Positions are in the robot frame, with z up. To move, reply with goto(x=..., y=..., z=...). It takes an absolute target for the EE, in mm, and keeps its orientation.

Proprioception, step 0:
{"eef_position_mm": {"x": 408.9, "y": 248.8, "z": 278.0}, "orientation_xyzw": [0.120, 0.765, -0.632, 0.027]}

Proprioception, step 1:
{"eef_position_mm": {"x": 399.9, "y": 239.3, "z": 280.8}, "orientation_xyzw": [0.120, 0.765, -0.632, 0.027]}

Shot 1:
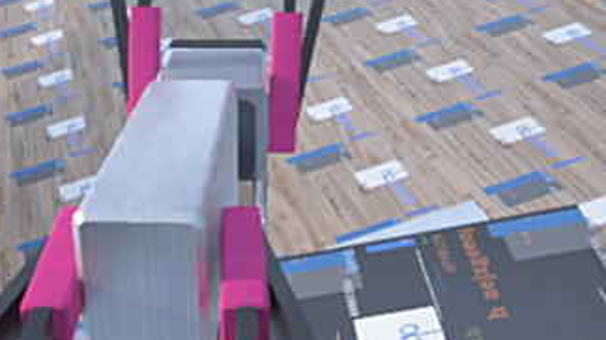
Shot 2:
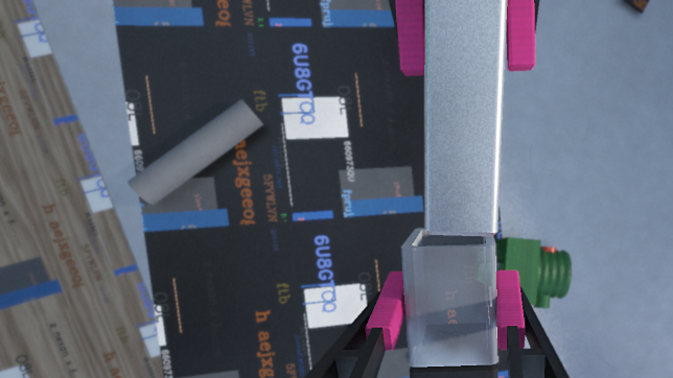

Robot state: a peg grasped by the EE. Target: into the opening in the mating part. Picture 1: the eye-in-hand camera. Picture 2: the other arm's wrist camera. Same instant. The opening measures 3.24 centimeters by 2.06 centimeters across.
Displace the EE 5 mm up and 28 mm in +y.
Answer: goto(x=399.9, y=267.3, z=285.8)
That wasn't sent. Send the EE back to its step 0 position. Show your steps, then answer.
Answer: Now at {"x": 399.9, "y": 239.3, "z": 280.8}
Move by {"x": 9.0, "y": 9.5, "z": -2.8}
x: 399.9 + 9.0 = 408.9
y: 239.3 + 9.5 = 248.8
z: 280.8 - 2.8 = 278.0
=> goto(x=408.9, y=248.8, z=278.0)
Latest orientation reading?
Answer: [0.120, 0.765, -0.632, 0.027]
